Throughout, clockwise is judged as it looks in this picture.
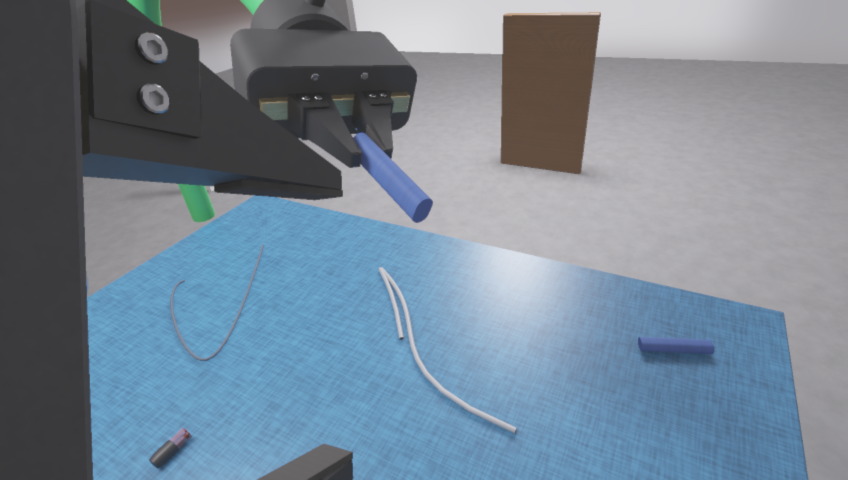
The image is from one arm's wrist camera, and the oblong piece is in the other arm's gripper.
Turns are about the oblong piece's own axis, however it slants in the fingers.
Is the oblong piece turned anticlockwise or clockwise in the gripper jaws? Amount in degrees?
Clockwise, 12.6 degrees

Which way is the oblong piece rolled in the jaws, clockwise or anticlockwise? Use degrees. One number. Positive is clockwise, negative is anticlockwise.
12.6
